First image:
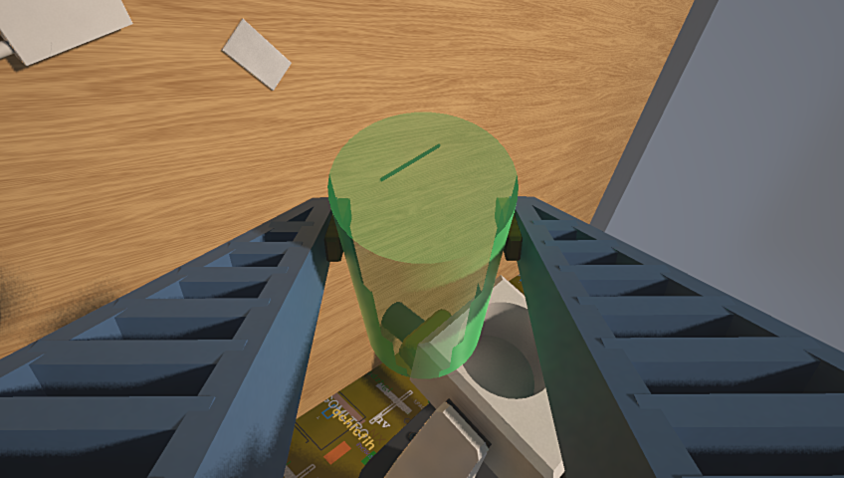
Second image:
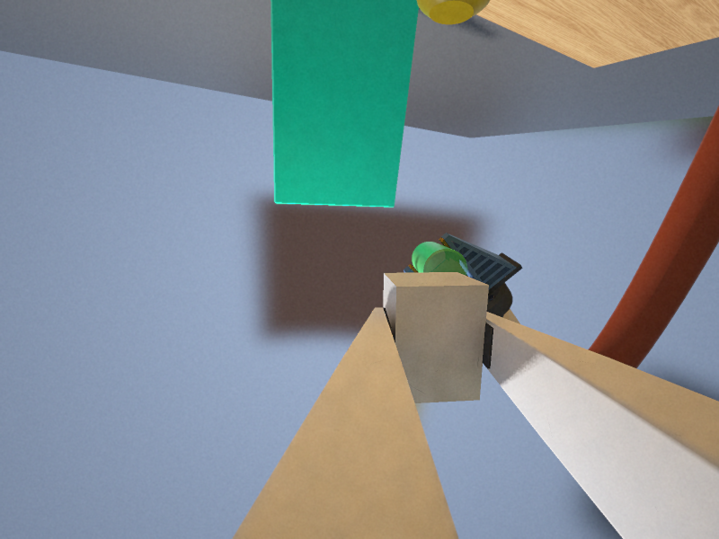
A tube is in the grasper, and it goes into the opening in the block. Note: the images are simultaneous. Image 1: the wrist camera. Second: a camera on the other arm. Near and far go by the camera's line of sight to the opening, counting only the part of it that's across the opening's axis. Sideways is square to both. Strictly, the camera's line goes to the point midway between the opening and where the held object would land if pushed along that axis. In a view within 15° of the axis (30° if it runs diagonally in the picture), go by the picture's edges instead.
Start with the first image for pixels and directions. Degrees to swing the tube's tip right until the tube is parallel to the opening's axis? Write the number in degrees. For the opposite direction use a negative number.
-4

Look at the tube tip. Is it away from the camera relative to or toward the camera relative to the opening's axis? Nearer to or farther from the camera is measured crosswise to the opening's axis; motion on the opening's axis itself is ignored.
toward

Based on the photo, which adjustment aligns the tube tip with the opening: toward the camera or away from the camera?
away

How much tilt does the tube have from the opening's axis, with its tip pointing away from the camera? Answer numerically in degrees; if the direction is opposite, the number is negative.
+7

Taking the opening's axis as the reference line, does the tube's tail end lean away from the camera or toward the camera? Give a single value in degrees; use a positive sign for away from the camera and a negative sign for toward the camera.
-7
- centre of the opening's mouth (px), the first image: x=508, y=347
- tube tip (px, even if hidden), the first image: x=423, y=323
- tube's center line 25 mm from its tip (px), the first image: x=423, y=276
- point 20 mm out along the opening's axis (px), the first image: x=526, y=317
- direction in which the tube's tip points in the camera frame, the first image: [0.00, 0.52, 0.85]
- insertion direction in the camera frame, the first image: [-0.10, 0.58, 0.81]
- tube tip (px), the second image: x=445, y=270
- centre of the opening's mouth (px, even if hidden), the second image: x=418, y=307
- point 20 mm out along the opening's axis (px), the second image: x=408, y=297
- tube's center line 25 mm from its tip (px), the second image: x=437, y=264
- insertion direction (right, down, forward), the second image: [0.08, 0.16, -0.98]
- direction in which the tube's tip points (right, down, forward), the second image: [-0.05, 0.18, -0.98]
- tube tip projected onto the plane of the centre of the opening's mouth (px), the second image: x=465, y=279
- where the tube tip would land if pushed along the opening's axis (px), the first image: x=414, y=364

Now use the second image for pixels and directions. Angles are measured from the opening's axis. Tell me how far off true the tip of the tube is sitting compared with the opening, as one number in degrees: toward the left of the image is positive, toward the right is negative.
8°

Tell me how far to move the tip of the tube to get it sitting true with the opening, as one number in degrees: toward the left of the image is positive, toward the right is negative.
-8°

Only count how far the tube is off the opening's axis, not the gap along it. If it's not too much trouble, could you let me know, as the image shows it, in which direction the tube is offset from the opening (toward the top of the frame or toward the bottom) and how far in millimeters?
Toward the top of the frame, 15 mm

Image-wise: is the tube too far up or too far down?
Too far up

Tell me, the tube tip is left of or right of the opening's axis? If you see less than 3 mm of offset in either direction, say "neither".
right

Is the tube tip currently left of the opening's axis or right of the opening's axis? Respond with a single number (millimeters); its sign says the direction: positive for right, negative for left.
+25
